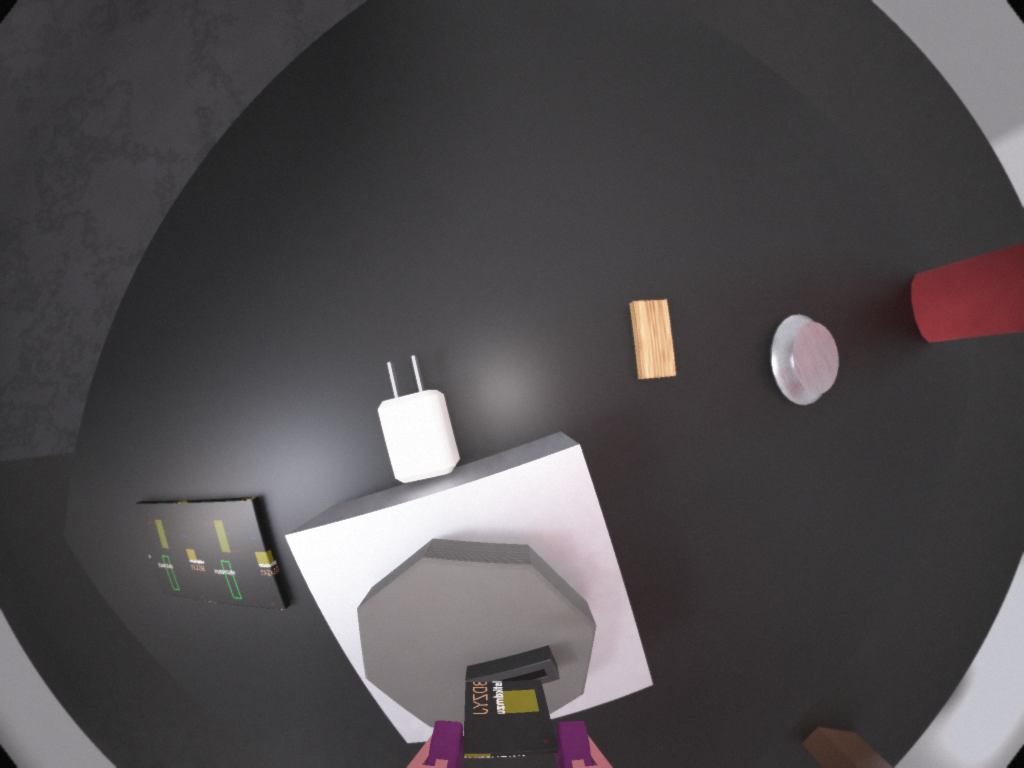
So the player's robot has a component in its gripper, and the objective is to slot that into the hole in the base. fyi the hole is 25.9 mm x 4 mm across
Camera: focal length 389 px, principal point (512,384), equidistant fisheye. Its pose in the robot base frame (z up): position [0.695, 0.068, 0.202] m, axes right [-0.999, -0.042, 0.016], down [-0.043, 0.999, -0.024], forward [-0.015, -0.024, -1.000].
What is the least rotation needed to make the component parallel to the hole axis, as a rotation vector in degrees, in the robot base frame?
[-2, 4, 0]
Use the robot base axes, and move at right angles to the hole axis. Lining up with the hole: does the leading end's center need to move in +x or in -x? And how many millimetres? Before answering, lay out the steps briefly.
Move right ≈ 3.2 mm, along [-1.00, -0.05, 0.00]
Move away from the camera ≈ 15.7 mm, along [-0.05, 1.00, 0.00]
x: 3.2 × -1.0 + 15.7 × -0.05 = -4.0 mm
Answer: 4.0 mm -x
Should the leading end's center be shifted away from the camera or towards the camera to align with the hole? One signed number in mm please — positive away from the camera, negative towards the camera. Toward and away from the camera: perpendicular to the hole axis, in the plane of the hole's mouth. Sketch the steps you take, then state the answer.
Leading end at (503,683), hole at (512,681)
Gap along the axis ≈ 18.1 mm
Pushed straight in, it lands at (503,651)
Its miss has a component of 30.0 px towards the camera
Scale that way ≈ 1.91 px/mm
Offset = 30.0 / 1.91 = 15.7 mm
Answer: +15.7
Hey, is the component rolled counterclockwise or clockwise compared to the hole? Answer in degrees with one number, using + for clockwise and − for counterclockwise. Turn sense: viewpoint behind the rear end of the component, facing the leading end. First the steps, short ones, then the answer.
Across its leading end, its midline runs from (465,683) to (540,681)
Matched to the hole, that would run from (468,692) to (539,672)
So it's rolled about 19° clockwise
Answer: +19
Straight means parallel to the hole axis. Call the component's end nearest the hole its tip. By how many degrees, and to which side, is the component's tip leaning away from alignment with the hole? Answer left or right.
4 degrees, left
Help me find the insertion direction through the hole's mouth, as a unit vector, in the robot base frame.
[0.00, 0.00, -1.00]
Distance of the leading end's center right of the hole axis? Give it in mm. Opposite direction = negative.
-3.2
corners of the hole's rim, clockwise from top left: (478,685), (544,669), (547,676), (482,692)
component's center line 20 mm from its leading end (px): (507,724)
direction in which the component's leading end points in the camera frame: [-0.08, 0.05, 1.00]
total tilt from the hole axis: 4°
